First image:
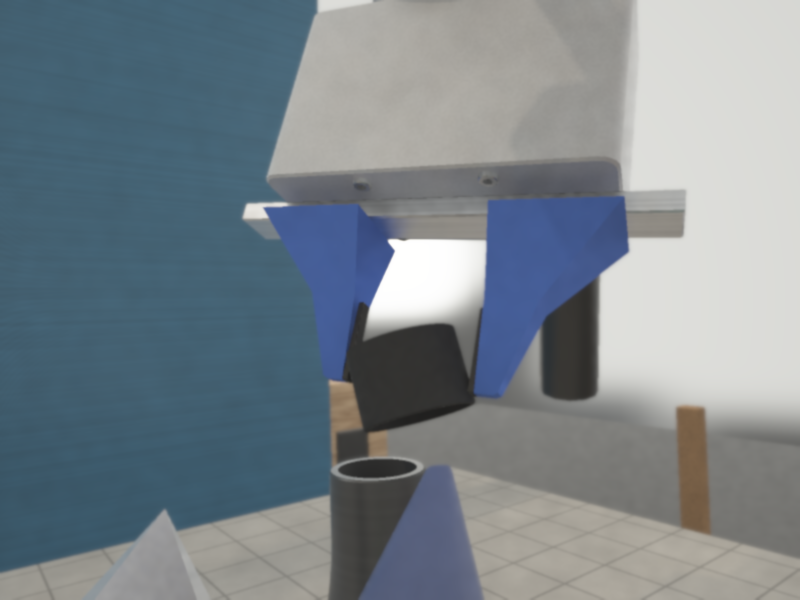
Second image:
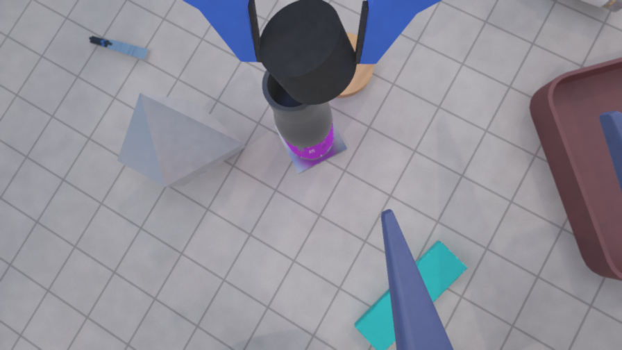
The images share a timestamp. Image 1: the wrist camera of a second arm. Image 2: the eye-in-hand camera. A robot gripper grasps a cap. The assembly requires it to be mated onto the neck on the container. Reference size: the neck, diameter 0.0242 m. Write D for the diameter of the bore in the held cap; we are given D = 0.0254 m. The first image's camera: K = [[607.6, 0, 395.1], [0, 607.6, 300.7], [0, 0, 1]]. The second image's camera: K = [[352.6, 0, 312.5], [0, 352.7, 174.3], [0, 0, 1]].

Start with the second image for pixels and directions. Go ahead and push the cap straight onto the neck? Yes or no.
No. Swing the cap's tail end 14.7° right and 13.0° to the near side, pivoting on its leading end. Shift the cap 11.6 mm left and 3.0 mm to the far side. Then slide it straight on.
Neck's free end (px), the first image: [377, 467]
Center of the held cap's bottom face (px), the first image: [420, 417]
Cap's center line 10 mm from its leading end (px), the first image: [409, 378]
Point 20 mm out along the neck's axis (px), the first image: [374, 387]
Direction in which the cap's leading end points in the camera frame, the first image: [0.24, 0.93, -0.28]
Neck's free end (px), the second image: [291, 83]
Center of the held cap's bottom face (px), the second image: [319, 69]
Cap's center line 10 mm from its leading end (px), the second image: [308, 53]
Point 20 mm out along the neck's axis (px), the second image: [283, 61]
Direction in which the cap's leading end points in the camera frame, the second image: [0.37, 0.26, 0.89]
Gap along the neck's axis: 12.9 mm
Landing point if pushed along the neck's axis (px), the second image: [321, 83]
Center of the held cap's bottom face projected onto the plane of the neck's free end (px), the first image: [421, 471]

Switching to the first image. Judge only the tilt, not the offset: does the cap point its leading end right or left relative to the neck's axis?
Right
